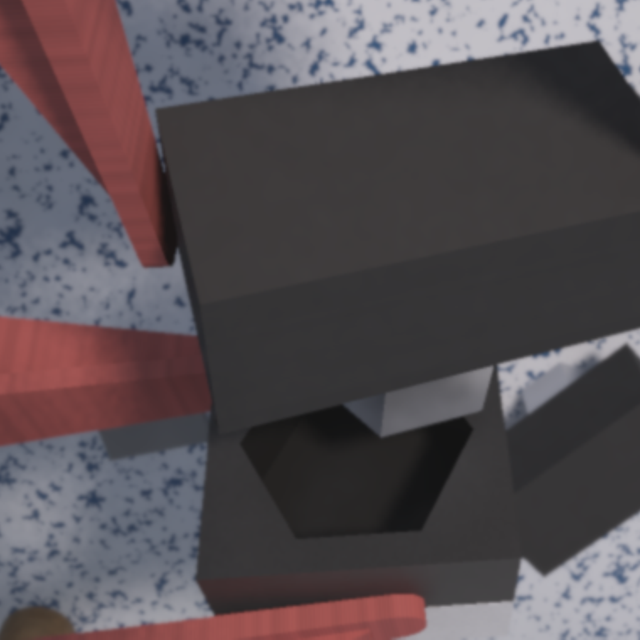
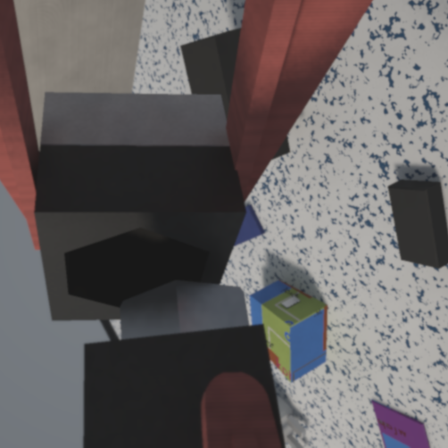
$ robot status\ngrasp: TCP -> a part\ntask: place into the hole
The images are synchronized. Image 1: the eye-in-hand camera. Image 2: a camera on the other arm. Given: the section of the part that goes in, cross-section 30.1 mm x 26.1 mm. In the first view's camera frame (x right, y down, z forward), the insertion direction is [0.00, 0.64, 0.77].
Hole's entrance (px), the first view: (357, 436)
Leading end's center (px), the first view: (402, 352)
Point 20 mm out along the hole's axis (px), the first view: (347, 363)
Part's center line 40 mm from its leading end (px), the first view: (426, 169)
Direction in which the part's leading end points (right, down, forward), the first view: [-0.10, 0.65, 0.76]
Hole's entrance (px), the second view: (135, 274)
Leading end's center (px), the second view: (184, 306)
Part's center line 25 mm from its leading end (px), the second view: (196, 425)
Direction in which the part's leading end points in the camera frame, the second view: [-0.05, -0.86, 0.52]
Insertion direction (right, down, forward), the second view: [-0.05, -0.80, 0.60]
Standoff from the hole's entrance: 4.0 mm
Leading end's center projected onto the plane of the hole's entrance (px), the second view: (182, 290)
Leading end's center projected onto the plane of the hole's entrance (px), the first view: (403, 366)
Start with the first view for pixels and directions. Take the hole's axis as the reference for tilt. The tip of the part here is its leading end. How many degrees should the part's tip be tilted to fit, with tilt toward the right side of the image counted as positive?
6°
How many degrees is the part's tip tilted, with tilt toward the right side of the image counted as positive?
-6°
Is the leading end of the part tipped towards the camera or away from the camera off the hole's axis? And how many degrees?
0 degrees
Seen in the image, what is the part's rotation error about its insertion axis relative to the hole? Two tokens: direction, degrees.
anticlockwise 15
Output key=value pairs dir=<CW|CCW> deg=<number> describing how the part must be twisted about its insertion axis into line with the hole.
dir=CW deg=15
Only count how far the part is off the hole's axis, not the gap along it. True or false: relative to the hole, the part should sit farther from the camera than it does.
False
